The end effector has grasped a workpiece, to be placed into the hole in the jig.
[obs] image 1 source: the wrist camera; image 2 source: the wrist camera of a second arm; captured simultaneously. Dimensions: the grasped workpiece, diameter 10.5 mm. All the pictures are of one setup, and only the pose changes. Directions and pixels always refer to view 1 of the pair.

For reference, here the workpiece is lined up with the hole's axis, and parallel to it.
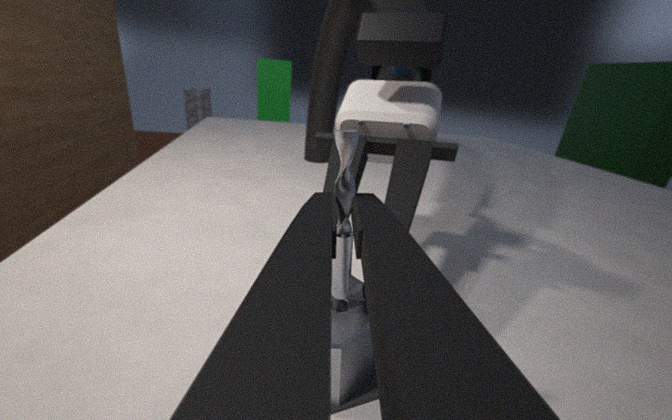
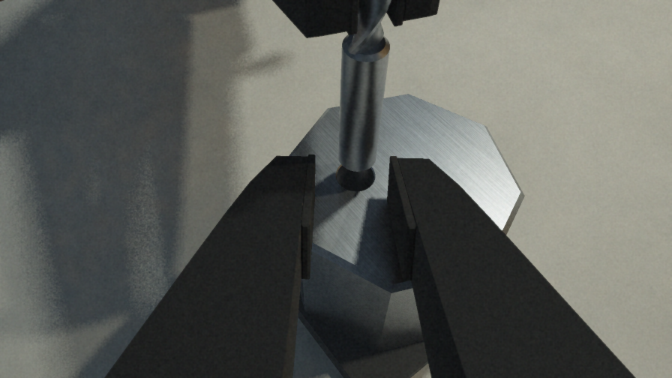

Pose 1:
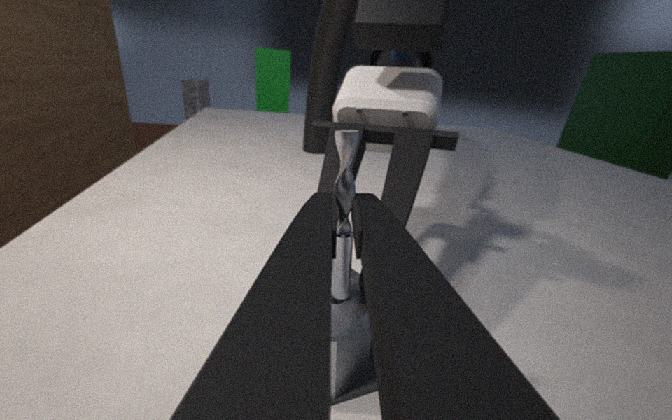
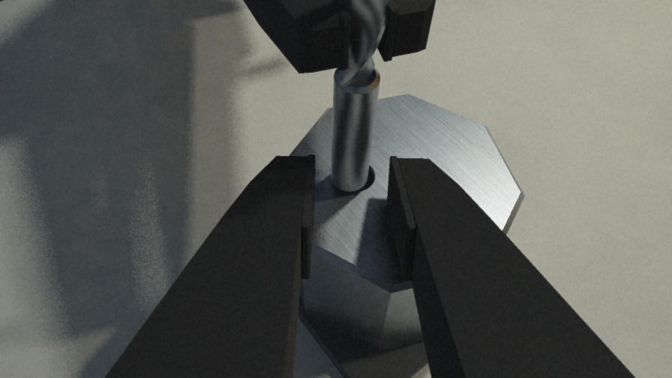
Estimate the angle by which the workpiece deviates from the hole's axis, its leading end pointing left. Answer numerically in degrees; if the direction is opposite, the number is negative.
0
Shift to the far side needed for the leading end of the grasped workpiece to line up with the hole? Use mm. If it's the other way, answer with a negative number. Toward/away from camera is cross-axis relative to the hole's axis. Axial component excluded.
-1
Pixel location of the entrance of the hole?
(336, 297)

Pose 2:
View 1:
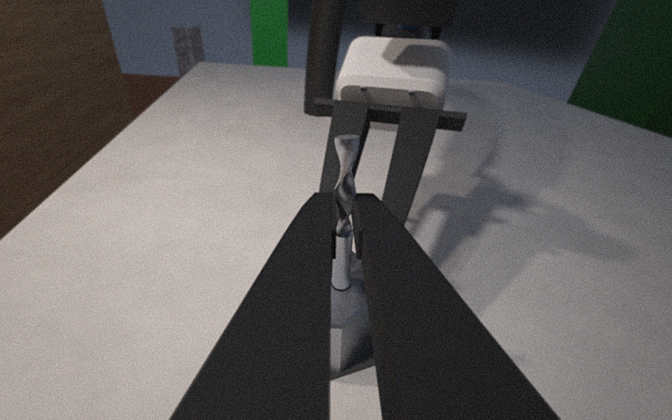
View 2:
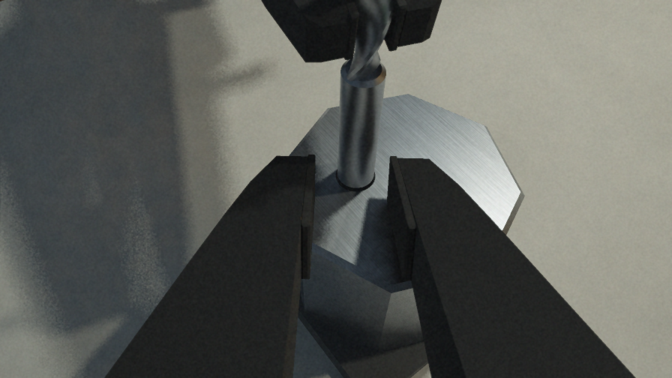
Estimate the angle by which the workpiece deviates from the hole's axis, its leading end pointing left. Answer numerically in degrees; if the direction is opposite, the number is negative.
0
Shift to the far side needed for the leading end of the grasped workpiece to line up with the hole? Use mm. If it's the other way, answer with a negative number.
0
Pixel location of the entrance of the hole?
(341, 283)
